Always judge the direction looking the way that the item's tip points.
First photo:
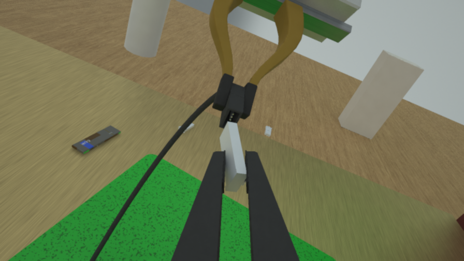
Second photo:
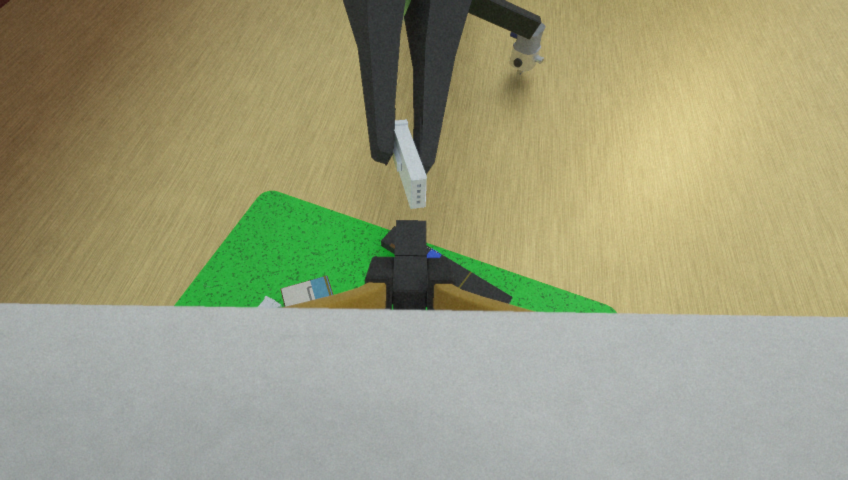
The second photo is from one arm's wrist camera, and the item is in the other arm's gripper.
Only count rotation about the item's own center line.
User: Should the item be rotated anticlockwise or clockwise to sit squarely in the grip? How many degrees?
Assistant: Anticlockwise, 22°
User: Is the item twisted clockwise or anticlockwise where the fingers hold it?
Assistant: Clockwise
